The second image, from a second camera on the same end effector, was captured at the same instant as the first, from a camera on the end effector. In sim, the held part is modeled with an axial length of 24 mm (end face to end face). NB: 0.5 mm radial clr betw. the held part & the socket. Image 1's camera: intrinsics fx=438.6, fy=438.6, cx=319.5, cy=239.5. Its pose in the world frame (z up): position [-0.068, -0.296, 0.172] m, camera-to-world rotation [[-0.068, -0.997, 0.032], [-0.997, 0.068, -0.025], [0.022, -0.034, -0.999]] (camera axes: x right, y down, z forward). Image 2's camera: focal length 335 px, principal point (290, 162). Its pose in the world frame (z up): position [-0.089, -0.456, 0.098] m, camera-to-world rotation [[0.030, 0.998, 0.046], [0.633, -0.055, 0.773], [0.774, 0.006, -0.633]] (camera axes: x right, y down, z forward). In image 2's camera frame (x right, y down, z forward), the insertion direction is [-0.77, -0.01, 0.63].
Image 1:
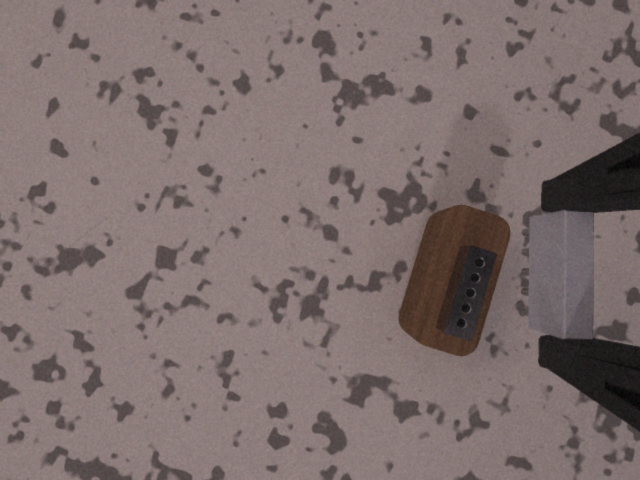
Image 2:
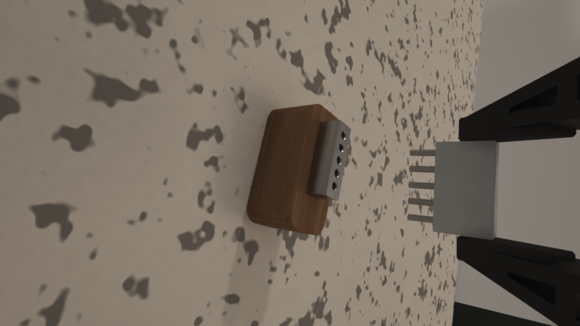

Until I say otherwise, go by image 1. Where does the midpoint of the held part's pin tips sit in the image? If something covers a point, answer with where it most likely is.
(524, 271)
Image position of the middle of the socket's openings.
(470, 292)
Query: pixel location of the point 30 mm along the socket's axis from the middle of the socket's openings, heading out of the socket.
(514, 303)
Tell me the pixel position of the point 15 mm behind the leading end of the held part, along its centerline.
(556, 273)
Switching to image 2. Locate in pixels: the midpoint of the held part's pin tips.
(409, 184)
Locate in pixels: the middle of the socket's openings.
(339, 160)
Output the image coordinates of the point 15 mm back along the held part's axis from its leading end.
(461, 187)
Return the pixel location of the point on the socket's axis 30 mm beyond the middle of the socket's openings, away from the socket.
(420, 160)
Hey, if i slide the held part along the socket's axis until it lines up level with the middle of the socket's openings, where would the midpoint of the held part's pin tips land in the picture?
(333, 181)
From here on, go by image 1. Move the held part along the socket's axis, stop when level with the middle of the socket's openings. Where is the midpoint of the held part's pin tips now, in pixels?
(482, 268)
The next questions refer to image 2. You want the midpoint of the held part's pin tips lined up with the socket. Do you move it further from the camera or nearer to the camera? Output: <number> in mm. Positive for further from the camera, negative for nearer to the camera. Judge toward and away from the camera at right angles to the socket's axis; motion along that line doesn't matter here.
4
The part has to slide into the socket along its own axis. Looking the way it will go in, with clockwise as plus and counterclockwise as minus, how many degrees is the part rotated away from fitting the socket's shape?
-15°
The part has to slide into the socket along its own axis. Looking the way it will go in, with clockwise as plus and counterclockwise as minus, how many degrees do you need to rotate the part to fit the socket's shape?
+15°
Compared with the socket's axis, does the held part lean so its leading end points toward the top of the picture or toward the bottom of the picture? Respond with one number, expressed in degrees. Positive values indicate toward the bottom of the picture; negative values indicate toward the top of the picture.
-1
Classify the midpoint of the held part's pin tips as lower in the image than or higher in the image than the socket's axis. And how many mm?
8 mm lower
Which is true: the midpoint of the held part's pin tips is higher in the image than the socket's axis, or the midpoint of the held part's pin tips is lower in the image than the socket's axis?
lower
